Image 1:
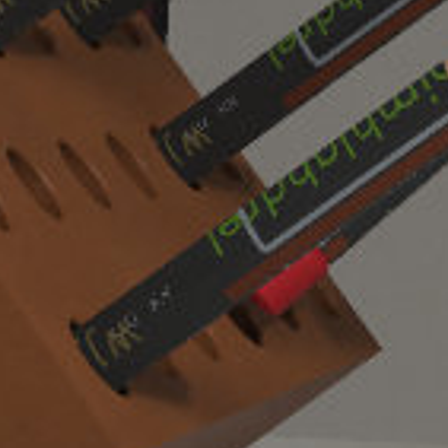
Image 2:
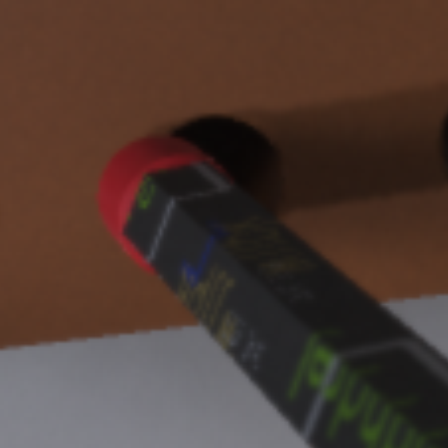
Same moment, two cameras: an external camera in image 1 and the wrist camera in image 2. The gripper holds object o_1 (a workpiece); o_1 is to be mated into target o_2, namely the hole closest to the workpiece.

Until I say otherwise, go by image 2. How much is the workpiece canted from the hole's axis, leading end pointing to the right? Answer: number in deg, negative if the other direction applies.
-13
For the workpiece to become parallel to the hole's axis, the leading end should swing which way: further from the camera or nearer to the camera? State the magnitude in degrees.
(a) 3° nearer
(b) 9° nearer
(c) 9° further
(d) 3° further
b
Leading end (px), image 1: (247, 293)
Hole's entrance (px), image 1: (237, 311)
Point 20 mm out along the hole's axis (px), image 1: (354, 227)
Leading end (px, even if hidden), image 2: (155, 192)
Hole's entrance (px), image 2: (216, 180)
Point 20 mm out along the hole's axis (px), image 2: (215, 266)
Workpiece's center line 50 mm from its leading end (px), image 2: (315, 347)
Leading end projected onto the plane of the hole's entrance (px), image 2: (156, 177)
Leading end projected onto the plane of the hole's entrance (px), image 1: (225, 309)
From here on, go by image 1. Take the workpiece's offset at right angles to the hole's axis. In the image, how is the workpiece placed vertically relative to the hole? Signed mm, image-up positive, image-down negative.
+1.2 mm
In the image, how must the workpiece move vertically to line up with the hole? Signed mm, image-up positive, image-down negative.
-1.2 mm
